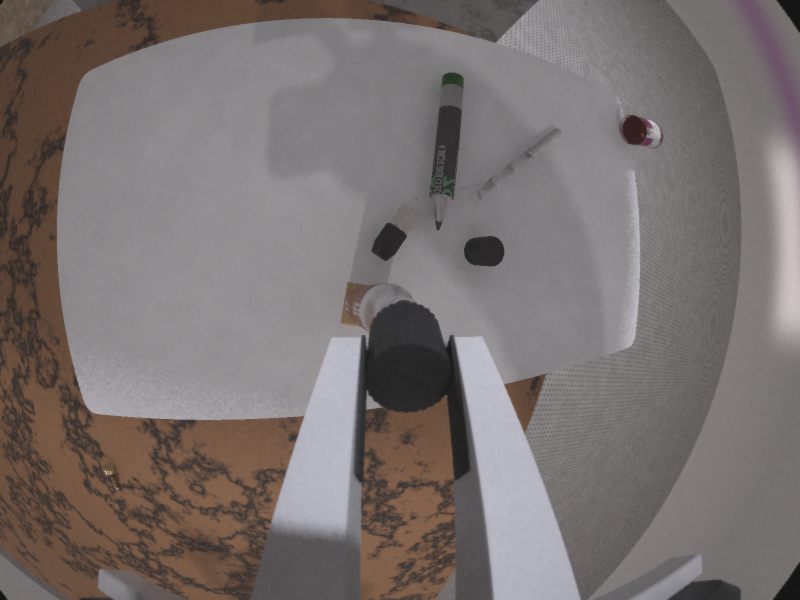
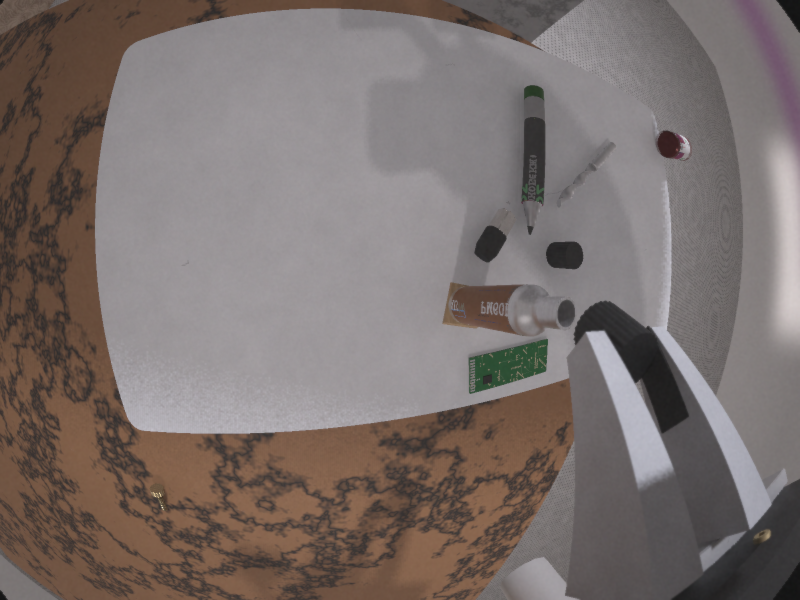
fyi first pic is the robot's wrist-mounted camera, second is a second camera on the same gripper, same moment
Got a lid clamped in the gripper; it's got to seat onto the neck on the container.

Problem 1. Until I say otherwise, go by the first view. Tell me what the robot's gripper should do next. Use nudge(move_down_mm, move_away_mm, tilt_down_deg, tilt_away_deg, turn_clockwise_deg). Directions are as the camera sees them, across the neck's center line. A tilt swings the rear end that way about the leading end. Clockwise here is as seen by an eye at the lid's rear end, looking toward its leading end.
nudge(-4.9, 4.2, -26, 5, 0)
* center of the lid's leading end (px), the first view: (404, 333)
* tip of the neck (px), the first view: (403, 315)
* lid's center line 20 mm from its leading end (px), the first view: (408, 380)
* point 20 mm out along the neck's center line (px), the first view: (424, 320)
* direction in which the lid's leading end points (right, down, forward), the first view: [0.00, -0.39, 0.92]
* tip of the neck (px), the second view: (566, 313)
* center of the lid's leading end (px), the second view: (597, 327)
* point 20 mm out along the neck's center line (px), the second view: (607, 316)
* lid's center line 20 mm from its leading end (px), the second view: (633, 361)
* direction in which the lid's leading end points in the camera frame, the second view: [0.00, -0.39, 0.92]
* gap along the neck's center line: 2.0 cm
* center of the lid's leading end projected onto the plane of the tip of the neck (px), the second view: (556, 322)
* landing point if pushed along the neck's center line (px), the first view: (387, 325)
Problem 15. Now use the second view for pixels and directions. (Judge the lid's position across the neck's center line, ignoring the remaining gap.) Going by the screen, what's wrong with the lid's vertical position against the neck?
It's low
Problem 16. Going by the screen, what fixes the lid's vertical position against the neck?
Bring it higher
